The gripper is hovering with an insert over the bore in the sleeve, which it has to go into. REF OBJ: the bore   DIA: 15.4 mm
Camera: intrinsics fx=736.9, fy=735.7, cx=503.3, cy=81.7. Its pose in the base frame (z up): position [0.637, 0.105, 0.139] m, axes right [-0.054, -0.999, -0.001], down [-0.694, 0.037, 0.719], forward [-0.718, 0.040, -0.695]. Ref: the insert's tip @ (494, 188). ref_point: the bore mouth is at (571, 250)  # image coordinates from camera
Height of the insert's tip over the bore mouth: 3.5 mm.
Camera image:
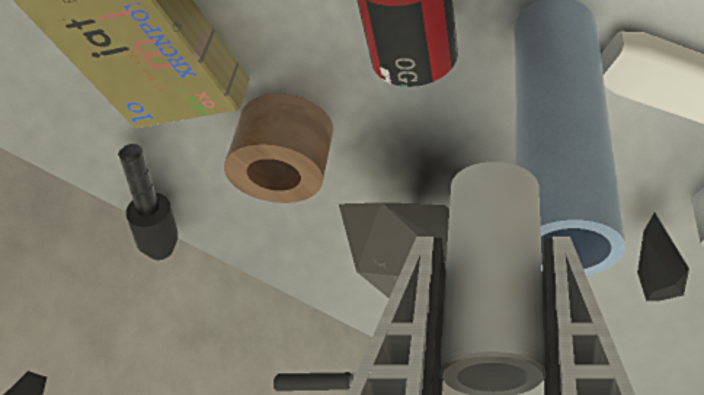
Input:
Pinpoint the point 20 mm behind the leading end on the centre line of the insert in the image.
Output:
(493, 301)
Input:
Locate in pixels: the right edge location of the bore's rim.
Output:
(611, 249)
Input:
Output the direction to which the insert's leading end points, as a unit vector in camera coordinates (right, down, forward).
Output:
[0.00, -0.72, 0.70]
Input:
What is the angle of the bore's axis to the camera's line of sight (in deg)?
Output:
59
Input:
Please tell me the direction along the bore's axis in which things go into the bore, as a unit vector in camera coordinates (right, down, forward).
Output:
[0.00, -0.72, 0.70]
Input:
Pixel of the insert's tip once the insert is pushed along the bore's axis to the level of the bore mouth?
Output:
(495, 171)
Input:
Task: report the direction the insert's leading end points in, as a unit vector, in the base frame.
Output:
[0.00, 0.00, -1.00]
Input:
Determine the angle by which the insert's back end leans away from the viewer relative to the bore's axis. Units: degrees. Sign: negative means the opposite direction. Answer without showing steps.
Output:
0
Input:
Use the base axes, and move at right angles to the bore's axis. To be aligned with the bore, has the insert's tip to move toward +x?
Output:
no
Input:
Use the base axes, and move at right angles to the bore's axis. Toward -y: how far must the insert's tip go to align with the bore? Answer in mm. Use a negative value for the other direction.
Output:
+13
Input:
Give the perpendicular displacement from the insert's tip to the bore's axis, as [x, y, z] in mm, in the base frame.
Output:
[-25.4, -13.0, 0.0]
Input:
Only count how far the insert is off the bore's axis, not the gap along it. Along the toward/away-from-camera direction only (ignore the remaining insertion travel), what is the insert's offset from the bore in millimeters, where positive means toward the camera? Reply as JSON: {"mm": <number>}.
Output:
{"mm": 25}
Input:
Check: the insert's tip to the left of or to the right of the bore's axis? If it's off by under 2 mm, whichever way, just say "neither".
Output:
left
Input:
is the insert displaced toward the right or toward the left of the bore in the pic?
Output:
toward the left
